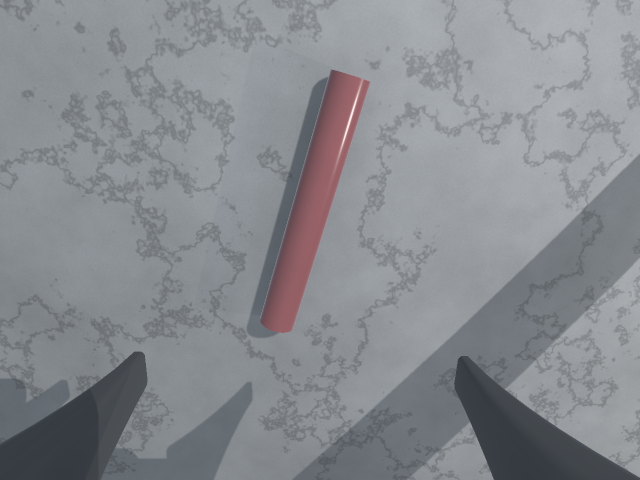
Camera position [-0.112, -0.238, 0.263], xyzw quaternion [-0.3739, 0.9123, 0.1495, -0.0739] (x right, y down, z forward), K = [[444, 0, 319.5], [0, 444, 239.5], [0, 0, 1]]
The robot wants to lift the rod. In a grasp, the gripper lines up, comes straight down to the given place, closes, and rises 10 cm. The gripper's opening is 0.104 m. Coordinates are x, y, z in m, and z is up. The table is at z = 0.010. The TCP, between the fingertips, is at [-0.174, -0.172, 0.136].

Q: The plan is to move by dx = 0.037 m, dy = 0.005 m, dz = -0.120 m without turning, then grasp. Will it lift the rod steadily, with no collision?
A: Yes.

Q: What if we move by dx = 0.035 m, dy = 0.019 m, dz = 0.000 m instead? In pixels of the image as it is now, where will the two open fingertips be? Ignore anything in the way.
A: [22, 339] and [344, 344]

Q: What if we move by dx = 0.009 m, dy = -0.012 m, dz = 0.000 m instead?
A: [145, 327] and [466, 332]
